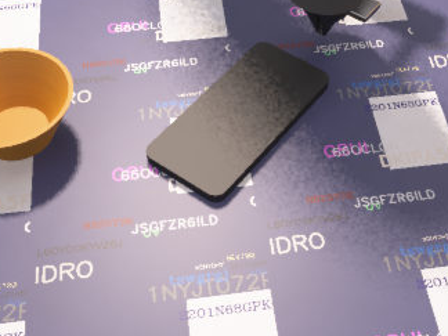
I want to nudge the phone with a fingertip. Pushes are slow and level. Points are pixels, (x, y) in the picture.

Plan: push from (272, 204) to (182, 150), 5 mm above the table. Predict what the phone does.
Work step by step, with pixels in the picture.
In the picture, it goes mostly left.
The center of mass is at (241, 116).
The push's line passes below the center of mass.
Pushing left, below the center of mass, turns it clockwise.
Answer: It slides, and turns clockwise by about 30° (seen from above).
